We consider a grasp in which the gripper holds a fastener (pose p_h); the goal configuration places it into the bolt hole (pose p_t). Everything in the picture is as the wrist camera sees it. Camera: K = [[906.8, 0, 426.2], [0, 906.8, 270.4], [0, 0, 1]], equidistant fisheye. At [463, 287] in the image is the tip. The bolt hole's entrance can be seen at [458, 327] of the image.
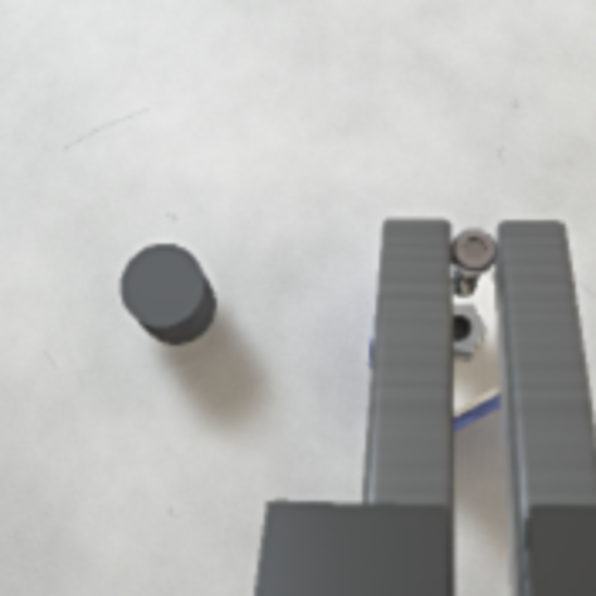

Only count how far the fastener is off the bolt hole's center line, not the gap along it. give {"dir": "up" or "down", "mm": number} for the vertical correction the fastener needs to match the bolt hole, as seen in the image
{"dir": "down", "mm": 2.2}
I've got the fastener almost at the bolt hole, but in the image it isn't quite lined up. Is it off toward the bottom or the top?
top
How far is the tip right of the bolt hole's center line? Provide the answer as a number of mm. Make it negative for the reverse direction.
0.0
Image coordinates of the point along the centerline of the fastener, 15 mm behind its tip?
[469, 267]
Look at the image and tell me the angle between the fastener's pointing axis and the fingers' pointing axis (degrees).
57
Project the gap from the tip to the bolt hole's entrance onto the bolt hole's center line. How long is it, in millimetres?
Hard to tell when looking along the axis: probably 20 to 42 mm. A look from the side would help.
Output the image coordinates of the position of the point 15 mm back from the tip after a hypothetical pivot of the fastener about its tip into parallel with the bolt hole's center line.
[466, 268]
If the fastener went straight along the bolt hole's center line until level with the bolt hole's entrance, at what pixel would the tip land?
[458, 318]
